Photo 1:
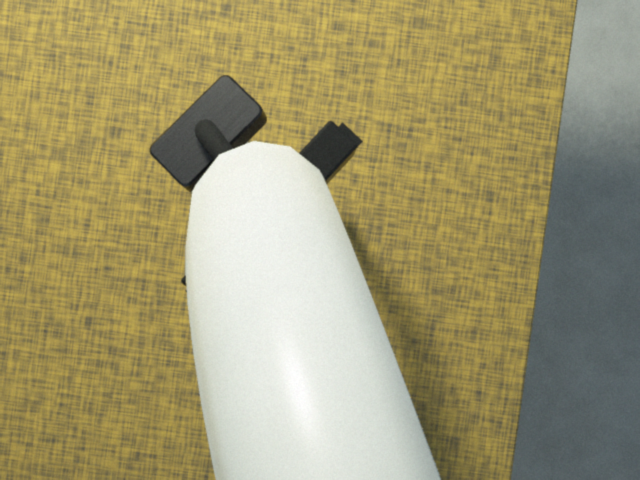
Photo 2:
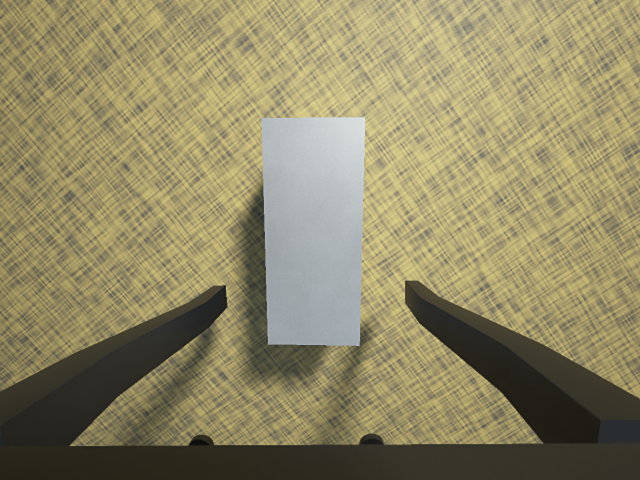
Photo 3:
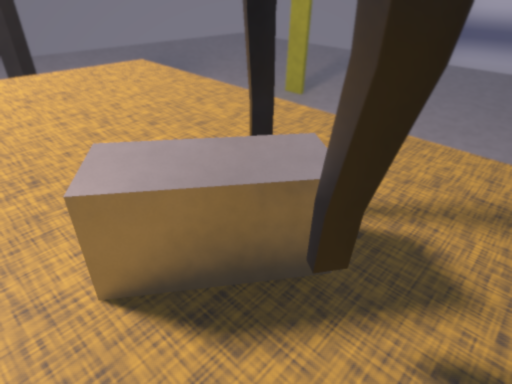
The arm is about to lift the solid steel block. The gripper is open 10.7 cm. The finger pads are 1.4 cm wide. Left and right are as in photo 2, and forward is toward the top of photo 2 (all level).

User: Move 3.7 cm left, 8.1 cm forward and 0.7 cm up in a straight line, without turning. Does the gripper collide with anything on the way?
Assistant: Yes
